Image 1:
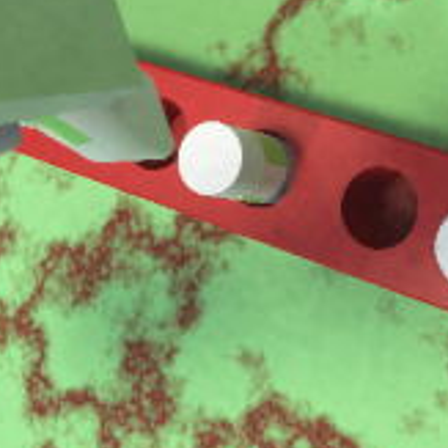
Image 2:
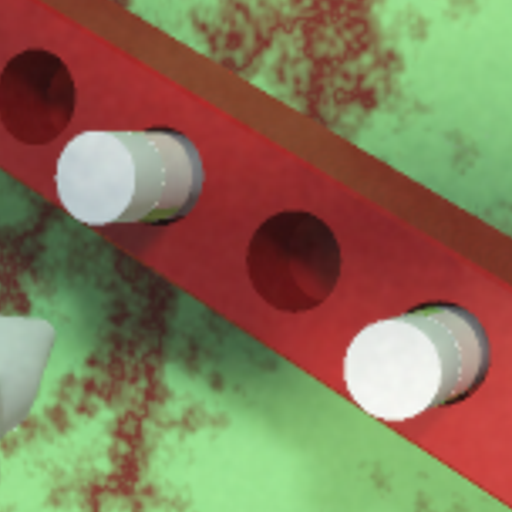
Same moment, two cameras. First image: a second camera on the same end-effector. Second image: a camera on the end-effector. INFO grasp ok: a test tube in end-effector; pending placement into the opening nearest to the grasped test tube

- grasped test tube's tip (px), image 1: (163, 147)
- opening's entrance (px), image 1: (378, 207)
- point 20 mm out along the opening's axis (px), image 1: (340, 201)
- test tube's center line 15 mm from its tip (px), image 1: (110, 111)
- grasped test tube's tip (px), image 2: (42, 333)
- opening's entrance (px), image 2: (293, 261)
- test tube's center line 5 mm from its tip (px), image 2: (21, 346)
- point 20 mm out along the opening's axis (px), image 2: (245, 268)
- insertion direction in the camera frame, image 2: [0.50, -0.16, 0.85]
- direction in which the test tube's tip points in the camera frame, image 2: [0.50, -0.41, 0.76]
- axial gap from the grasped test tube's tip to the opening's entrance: 84.2 mm
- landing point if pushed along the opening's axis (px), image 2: (297, 285)
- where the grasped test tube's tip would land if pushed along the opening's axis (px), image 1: (371, 189)
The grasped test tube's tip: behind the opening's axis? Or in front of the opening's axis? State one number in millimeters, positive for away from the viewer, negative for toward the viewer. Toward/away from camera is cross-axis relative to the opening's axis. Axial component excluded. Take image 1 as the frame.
2.4
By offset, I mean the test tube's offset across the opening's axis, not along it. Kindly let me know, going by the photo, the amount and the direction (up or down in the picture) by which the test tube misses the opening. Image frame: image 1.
Up, 3.6 mm
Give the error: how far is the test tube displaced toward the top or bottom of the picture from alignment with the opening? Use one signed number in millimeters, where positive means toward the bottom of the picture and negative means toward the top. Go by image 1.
-3.6 mm
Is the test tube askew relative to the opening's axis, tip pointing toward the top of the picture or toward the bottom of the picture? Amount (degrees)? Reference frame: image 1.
down, 14 degrees
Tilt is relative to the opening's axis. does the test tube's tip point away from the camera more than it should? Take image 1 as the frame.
no
